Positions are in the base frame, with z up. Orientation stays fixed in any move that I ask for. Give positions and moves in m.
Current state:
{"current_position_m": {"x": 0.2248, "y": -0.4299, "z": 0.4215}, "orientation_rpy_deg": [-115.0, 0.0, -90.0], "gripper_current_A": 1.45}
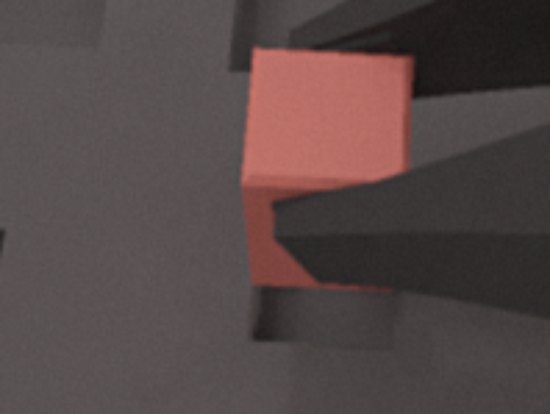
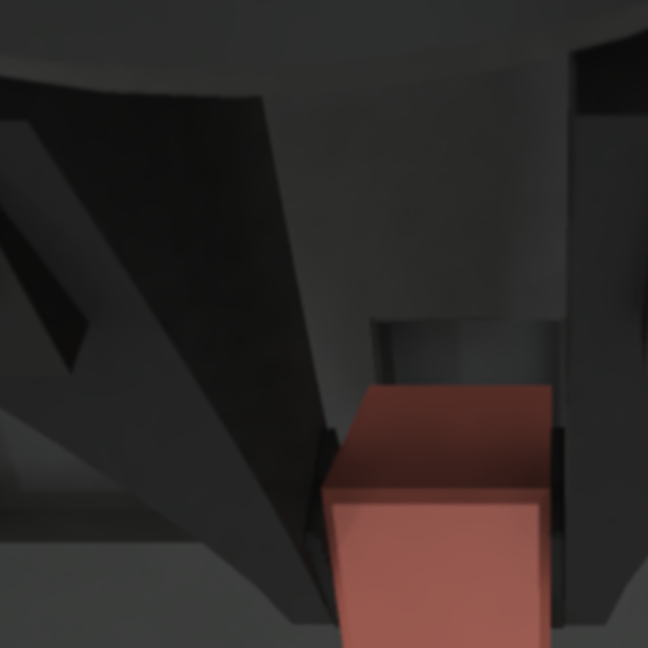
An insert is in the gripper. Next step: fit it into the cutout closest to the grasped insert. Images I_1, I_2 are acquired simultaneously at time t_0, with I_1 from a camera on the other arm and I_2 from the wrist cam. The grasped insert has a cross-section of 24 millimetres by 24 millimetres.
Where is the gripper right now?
{"x": 0.2248, "y": -0.4299, "z": 0.4215}
